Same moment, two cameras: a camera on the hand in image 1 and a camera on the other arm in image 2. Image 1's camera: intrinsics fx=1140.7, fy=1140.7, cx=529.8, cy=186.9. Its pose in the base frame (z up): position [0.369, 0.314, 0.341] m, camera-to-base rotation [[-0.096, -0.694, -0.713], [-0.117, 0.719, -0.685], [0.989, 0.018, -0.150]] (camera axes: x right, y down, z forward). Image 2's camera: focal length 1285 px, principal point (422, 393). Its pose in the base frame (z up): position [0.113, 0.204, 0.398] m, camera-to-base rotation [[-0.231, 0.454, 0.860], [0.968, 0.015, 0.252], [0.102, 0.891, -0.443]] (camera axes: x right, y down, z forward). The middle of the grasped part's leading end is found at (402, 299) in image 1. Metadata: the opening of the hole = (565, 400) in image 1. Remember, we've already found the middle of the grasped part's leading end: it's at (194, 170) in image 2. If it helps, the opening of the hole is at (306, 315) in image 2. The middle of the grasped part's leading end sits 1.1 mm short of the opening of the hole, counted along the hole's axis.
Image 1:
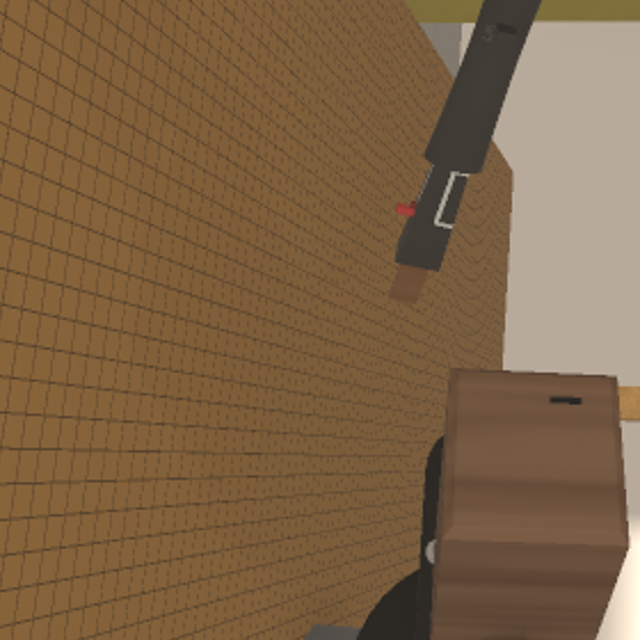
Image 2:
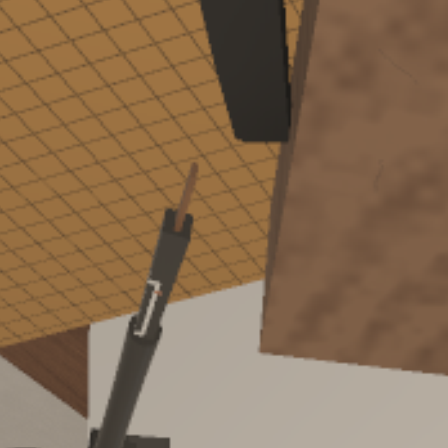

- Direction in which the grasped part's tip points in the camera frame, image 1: [-0.32, 0.76, 0.56]
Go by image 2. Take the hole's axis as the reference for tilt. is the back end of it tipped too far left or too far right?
left
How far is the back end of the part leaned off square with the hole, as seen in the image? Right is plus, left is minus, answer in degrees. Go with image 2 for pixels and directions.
-9.4°
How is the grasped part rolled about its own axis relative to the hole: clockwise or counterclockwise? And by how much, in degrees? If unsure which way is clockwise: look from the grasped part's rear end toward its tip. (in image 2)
0.9° counterclockwise
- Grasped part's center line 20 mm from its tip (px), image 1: (441, 192)
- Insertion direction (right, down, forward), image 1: [-0.10, 0.68, 0.73]
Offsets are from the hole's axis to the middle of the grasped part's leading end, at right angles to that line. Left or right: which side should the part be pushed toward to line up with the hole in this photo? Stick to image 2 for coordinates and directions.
right
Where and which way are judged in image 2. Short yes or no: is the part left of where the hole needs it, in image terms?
Yes
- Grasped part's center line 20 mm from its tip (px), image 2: (154, 297)
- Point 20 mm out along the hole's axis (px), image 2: (284, 420)
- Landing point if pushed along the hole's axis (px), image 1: (402, 304)
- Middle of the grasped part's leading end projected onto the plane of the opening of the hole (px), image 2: (195, 163)
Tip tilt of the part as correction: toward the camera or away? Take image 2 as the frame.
As correction, the tip should be tilted 13.9° toward the camera.
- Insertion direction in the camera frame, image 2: [0.21, -0.62, -0.76]
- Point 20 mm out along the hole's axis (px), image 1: (585, 311)
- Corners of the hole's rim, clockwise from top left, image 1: (549, 396), (581, 397), (581, 404), (550, 403)
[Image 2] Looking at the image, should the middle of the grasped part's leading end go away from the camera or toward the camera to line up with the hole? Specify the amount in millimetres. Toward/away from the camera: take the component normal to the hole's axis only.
22.4 mm toward
